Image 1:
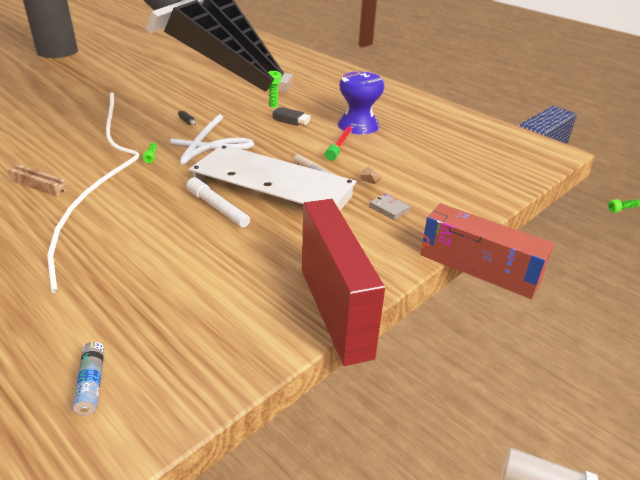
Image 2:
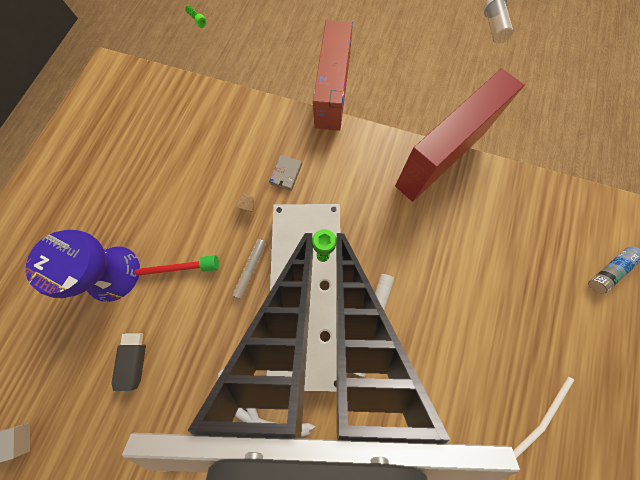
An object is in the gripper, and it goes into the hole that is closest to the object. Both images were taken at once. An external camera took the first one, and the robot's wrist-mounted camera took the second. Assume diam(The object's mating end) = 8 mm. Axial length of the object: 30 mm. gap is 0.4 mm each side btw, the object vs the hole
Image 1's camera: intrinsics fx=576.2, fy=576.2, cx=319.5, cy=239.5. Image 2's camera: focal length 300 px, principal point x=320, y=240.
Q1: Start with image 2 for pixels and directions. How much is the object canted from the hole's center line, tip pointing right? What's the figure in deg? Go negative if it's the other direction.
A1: -2

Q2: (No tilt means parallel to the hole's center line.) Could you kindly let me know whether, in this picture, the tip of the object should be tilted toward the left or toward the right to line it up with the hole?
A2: The tip should be tilted toward the right.

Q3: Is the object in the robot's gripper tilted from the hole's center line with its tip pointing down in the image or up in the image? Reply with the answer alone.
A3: Down

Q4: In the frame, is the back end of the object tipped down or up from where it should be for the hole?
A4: up

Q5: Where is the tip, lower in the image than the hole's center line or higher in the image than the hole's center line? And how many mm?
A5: Higher, 8 mm

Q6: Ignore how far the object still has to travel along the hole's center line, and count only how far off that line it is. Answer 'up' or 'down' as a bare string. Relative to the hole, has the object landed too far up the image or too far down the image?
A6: up

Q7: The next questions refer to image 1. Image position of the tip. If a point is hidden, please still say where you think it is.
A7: x=273, y=105

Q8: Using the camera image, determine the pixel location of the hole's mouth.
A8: x=267, y=183

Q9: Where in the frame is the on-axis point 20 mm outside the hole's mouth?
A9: x=267, y=165

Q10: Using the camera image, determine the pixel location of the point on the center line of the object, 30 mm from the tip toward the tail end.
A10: x=274, y=73

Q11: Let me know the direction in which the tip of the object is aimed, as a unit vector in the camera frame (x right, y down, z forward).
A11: [-0.07, 0.76, 0.64]

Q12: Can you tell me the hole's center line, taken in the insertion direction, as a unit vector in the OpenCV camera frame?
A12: [-0.04, 0.80, 0.59]

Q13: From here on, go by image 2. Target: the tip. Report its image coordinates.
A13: x=323, y=255

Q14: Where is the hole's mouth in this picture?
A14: x=324, y=285

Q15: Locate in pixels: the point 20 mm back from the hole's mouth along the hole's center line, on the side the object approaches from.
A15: x=324, y=282

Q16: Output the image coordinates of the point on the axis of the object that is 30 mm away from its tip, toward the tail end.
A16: x=324, y=239

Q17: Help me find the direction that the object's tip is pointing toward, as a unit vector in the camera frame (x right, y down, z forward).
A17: [-0.01, 0.32, 0.95]

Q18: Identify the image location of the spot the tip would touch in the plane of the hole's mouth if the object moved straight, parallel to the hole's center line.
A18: x=324, y=276

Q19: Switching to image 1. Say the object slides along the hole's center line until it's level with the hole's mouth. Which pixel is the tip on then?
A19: x=274, y=185
